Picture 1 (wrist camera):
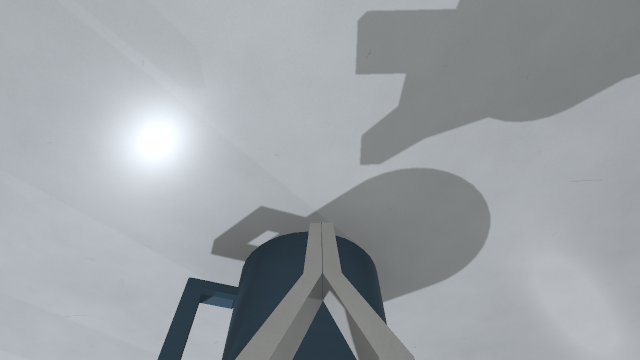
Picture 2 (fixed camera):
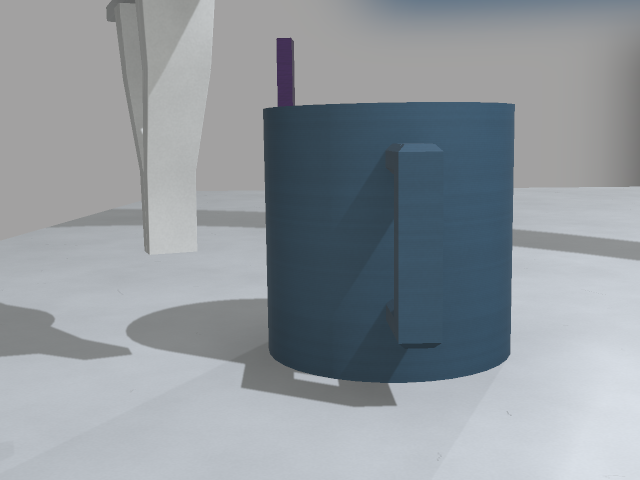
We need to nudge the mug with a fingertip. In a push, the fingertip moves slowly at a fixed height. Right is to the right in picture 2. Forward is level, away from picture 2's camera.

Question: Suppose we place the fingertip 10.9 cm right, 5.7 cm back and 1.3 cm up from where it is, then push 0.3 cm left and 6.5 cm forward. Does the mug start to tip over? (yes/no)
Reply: no
